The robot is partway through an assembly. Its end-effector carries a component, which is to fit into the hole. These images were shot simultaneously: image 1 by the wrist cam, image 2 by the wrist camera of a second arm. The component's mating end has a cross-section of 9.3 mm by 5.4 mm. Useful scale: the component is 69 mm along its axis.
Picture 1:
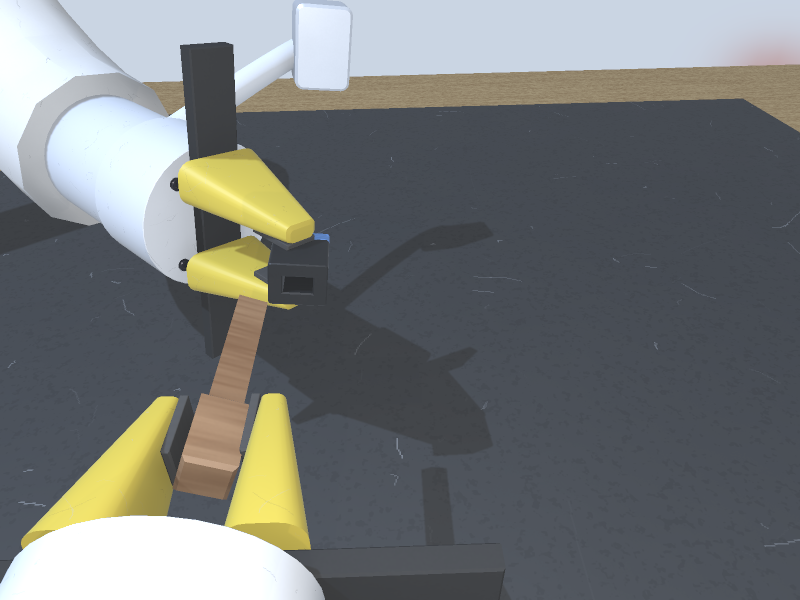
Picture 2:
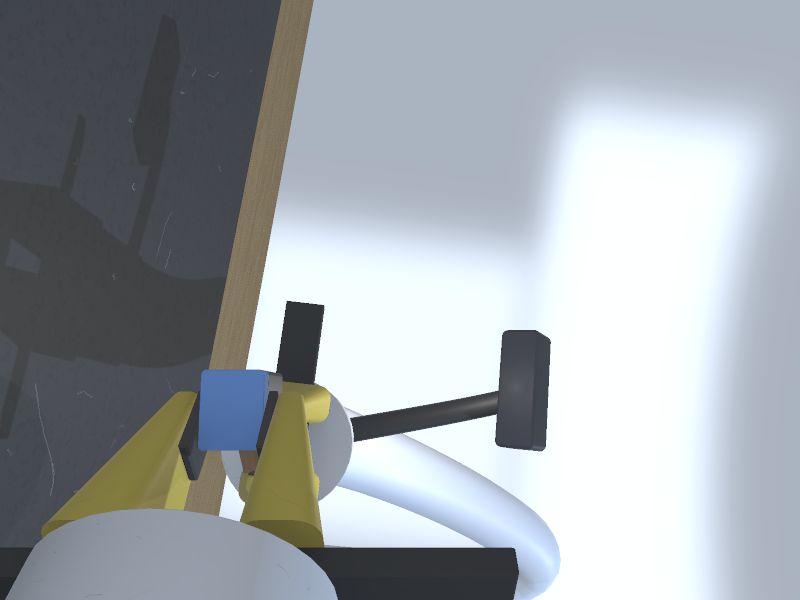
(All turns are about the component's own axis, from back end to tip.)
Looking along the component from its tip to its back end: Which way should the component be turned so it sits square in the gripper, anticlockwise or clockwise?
clockwise
